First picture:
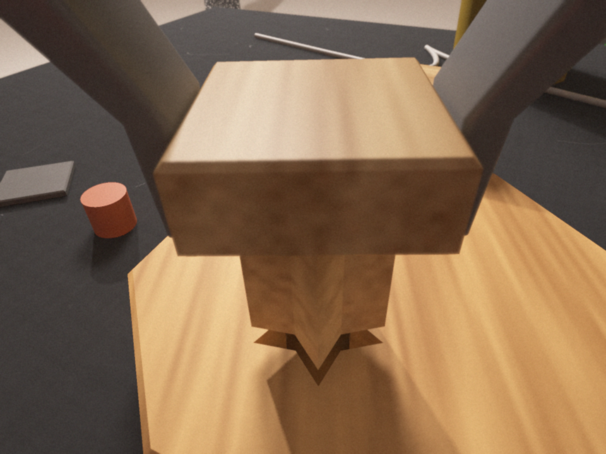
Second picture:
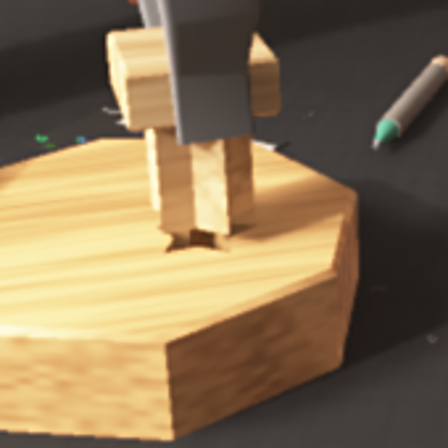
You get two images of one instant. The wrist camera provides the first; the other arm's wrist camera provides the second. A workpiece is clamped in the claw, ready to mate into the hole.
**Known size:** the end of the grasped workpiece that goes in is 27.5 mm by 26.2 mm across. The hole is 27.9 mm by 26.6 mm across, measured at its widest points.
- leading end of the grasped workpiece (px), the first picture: (317, 309)
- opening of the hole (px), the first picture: (317, 325)
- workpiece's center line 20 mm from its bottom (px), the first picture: (316, 239)
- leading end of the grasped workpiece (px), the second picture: (201, 214)
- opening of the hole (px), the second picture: (202, 233)
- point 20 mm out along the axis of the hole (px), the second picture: (197, 163)
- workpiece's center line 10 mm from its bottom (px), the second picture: (198, 179)
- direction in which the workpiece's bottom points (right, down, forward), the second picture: [0.05, 0.93, 0.37]
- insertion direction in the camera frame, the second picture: [0.05, 0.93, 0.37]
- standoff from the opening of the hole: 5.4 mm
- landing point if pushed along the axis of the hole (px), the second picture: (202, 233)
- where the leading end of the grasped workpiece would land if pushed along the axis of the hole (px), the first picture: (317, 325)
